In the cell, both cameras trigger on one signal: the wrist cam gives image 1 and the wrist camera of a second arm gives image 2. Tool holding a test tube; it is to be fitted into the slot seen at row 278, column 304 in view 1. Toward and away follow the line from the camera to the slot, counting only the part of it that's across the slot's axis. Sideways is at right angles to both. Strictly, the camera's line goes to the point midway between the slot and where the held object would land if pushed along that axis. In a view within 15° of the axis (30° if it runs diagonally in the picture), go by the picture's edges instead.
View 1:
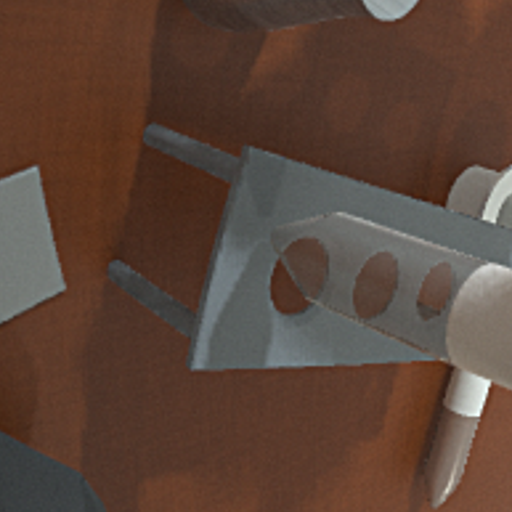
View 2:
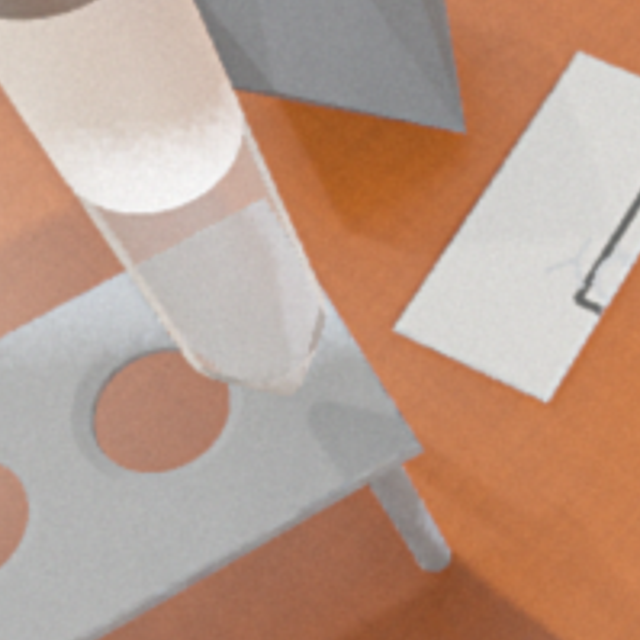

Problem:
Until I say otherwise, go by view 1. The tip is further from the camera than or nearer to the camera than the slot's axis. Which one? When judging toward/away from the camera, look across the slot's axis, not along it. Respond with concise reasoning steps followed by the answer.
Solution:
View 1: tip at (278, 236), slot at (304, 278)
View 2: tip at (285, 380), slot at (157, 404)
Let g be the gap along the axis, d the offset away from view 1's camera, and s the offset downward in view 1
s ≈ -5.3 mm
In view 1 it looks -8.0 mm out along the axis: 0.75 g + 0.66 d + 0.02 s = -8.0
In view 2 it looks 13.5 mm across the axis (right is positive): -0.93 d + 0.37 s = 13.5
Solving: g = 4.1 mm, d = -16.6 mm
Answer: nearer

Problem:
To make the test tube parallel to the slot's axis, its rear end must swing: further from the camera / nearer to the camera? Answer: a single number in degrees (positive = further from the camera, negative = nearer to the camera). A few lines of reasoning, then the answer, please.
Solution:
Tip at (278, 236)
50 mm back along its center line: (490, 321)
If it were straight, that would be at (494, 332)
The difference has a component of 7.1 px nearer to the camera
At about 2.9 px/mm, that's 7.1 / 2.9 = 2.4 mm
Its rear end leans asin(2.4 / 50) = 3° that way, so its tip points further from the camera
Answer: 3

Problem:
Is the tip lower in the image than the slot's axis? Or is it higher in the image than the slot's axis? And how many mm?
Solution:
higher, 5.3 mm
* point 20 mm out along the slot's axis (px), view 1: (372, 312)
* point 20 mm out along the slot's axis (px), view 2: (86, 323)
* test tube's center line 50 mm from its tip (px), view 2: (140, 118)
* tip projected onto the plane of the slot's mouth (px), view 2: (295, 396)
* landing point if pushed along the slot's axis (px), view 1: (265, 230)
